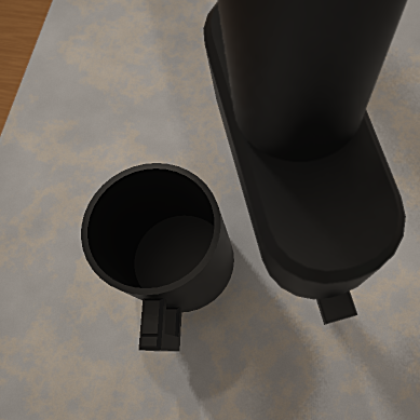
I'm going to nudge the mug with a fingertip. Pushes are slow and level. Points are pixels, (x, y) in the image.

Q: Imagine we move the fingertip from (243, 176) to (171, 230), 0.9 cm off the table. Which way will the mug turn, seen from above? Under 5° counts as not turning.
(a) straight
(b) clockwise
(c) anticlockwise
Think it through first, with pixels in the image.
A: In the image, it goes mostly left.
The center of mass is at (171, 257). Projected to the push's height, it's at (179, 266).
The push's line passes above the center of mass.
Pushing left, above the center of mass, turns it counterclockwise.
Answer: c
